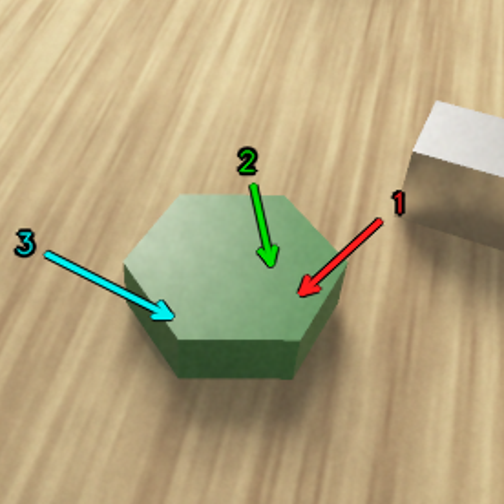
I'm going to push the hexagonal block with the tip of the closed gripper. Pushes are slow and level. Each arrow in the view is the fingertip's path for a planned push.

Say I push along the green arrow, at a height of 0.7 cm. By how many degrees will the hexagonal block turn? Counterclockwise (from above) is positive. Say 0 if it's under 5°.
-15
